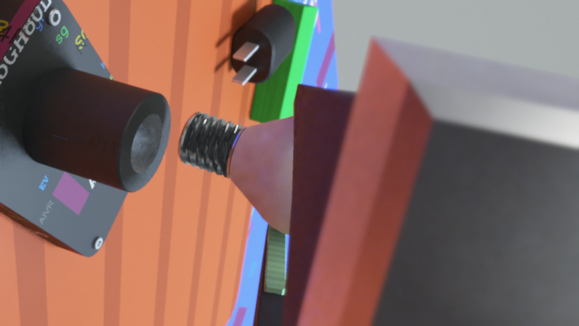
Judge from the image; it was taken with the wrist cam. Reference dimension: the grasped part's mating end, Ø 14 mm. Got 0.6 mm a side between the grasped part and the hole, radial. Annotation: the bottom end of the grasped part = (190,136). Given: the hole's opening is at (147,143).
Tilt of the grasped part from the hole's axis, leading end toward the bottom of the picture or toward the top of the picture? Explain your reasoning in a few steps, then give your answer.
Leading end at (190,136)
20 mm back along its center line: (264,161)
If it were straight, that would be at (264,159)
The difference has a component of 2.3 px toward the bottom of the picture
At about 4.11 px/mm, that's 2.3 / 4.11 = 0.6 mm
Its back end leans asin(0.6 / 20) = 2° that way, so its leading end points toward the top of the picture
=> Up

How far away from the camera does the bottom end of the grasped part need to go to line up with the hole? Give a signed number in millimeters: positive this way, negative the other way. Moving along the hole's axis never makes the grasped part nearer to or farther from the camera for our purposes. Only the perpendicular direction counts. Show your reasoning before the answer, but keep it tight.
Leading end at (190,136), hole at (147,143)
Gap along the axis ≈ 9.0 mm
Pushed straight in, it lands at (158,127)
Its miss has a component of 5.7 px further from the camera
Scale that way ≈ 1.7 px/mm
Offset = 5.7 / 1.7 = 3.4 mm
=> -3.4

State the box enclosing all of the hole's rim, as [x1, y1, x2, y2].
[130, 113, 162, 172]

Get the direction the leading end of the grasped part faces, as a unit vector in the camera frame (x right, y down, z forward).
[-0.93, -0.30, 0.19]

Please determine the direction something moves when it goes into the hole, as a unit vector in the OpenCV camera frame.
[-0.94, -0.28, 0.19]
